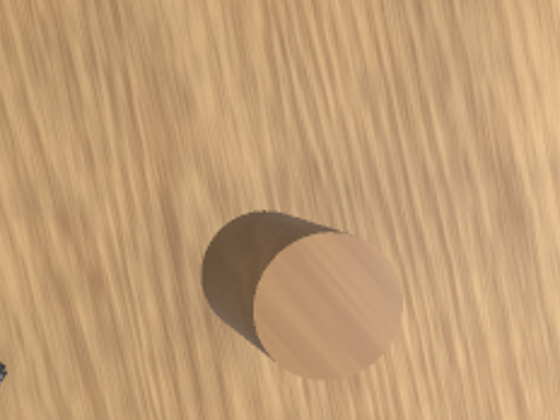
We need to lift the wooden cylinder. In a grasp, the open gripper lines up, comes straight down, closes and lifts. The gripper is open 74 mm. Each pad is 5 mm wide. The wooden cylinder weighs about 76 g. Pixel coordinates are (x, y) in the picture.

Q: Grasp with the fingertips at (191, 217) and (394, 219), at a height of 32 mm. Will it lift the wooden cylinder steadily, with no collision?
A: No.
